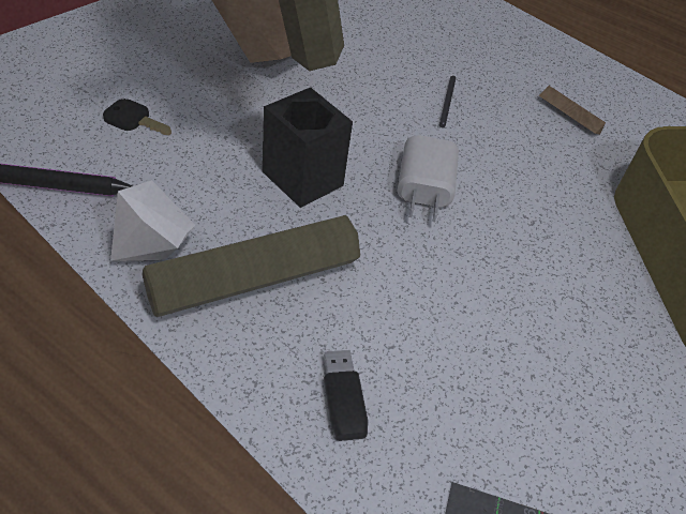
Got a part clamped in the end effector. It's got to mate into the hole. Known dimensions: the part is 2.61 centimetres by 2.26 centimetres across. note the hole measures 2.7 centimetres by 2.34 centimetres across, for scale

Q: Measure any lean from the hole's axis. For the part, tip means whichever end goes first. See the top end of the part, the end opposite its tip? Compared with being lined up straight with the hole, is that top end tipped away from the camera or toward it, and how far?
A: Toward the camera, 12 degrees.
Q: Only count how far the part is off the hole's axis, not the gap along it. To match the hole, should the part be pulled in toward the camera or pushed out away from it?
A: Pulled in
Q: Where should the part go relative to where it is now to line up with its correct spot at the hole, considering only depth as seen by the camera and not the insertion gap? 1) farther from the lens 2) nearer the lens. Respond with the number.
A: 2
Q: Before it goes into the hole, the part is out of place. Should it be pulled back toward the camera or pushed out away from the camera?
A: Pulled back
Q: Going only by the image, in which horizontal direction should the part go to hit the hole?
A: Leftward
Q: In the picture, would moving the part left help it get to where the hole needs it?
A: Yes
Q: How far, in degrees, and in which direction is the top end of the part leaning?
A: 12° to the left
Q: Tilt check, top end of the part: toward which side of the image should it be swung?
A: Right
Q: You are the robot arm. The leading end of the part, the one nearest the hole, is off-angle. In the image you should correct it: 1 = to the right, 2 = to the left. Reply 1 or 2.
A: 2
